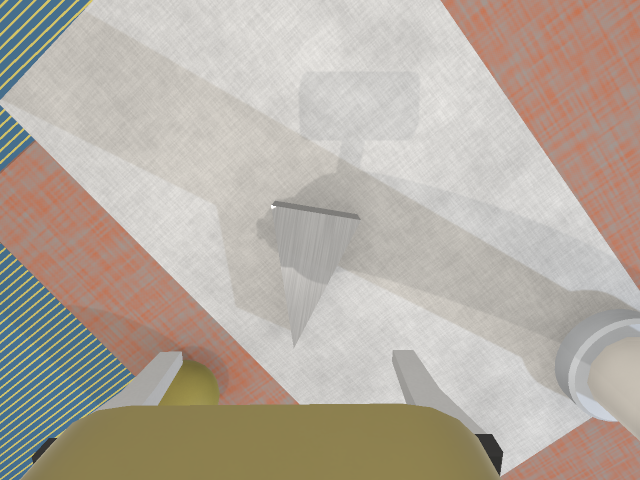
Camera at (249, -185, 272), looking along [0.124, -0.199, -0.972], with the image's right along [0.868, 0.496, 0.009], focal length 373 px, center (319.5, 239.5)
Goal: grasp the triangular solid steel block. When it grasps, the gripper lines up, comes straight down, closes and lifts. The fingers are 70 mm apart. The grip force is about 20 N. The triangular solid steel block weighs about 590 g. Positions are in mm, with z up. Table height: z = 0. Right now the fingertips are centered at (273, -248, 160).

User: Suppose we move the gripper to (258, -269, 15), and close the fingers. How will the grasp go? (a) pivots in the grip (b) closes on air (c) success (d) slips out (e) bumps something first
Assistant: e

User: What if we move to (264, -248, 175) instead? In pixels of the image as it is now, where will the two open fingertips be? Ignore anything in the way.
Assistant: (136, 371) and (376, 369)

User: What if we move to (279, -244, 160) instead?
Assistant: (201, 354) and (411, 353)
